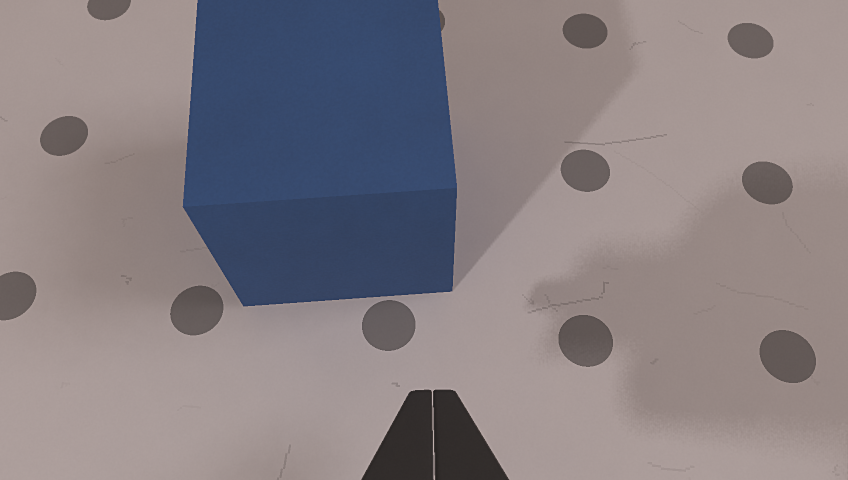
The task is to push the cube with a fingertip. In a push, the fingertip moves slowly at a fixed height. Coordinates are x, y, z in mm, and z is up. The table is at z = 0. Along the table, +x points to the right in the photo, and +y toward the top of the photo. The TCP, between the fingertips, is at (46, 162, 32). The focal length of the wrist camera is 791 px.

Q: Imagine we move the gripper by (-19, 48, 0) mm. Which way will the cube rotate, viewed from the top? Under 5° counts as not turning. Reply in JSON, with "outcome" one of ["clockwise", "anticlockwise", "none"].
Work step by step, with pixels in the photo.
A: The push goes from (432, 396) to (350, 195).
In the photo, it goes mostly up.
The center of mass is at (333, 154). Projected to the push's height, it's at (331, 145).
The push's line passes through the center of mass.
Pushing up, through the center of mass, slides it with almost no turn.
Answer: {"outcome": "none"}
